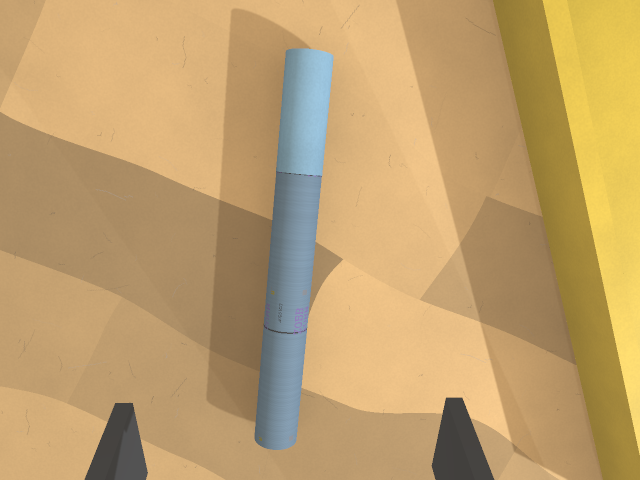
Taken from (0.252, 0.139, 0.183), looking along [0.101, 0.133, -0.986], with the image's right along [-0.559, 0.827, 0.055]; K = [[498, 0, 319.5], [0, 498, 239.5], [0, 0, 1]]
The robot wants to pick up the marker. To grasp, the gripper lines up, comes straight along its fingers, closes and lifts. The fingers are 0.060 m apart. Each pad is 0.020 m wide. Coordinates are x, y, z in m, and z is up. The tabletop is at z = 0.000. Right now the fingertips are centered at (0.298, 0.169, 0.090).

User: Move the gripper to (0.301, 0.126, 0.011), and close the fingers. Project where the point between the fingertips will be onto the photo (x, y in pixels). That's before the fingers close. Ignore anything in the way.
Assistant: (184, 256)

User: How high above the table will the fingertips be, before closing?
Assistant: 0.011 m

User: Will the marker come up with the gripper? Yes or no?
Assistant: No

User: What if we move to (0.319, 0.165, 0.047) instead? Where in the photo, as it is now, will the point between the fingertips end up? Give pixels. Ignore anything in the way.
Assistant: (238, 405)

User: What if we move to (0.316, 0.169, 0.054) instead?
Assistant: (255, 415)
